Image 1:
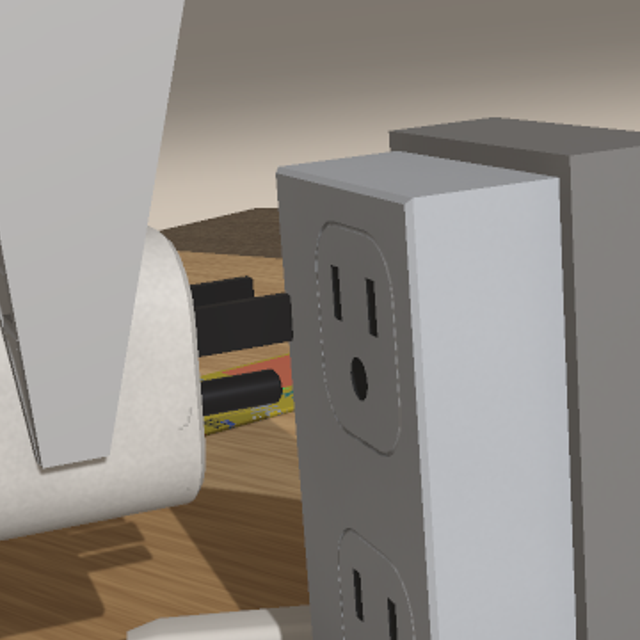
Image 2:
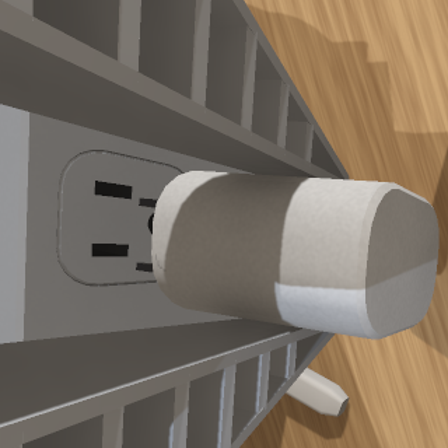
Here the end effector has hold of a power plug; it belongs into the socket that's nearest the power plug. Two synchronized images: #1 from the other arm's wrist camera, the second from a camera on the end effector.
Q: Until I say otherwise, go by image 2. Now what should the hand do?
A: Tilt the power plug's back end 4° down in the image, pivoting on its leading end. Twist it 2° counterclockwise, as seen from its back end. Shift the power plug 1.6 mm up in the image. Then guide it straight in.

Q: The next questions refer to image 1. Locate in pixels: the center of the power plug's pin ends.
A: [274, 343]

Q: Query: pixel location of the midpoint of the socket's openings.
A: [356, 337]

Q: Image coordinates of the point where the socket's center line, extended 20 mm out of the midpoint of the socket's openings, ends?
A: [215, 358]

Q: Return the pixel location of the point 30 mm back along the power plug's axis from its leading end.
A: [62, 380]

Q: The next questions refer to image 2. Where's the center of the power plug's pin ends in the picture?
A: [173, 237]

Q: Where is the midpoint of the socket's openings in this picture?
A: [135, 222]

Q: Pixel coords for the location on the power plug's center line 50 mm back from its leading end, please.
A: [386, 261]

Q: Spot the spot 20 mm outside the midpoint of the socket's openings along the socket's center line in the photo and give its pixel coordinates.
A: [208, 237]

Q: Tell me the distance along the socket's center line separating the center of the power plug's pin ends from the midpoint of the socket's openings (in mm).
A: 11.2 mm

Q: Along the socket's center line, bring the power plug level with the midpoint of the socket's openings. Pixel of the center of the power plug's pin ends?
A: [133, 229]

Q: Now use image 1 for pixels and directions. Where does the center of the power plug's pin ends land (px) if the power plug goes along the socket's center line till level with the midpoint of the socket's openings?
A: [351, 331]
